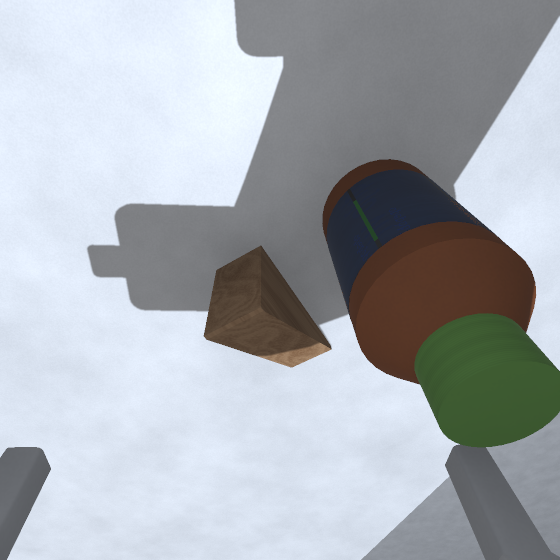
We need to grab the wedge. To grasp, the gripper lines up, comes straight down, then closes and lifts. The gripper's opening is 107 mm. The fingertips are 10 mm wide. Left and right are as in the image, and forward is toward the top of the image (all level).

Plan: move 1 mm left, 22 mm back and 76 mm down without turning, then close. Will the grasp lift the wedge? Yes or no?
No

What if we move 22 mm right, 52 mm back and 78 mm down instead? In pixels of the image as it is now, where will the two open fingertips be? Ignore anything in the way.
[197, 377] and [407, 378]

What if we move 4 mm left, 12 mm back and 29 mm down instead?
[85, 402] and [396, 402]

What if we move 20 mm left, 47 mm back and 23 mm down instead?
[60, 481] and [346, 478]
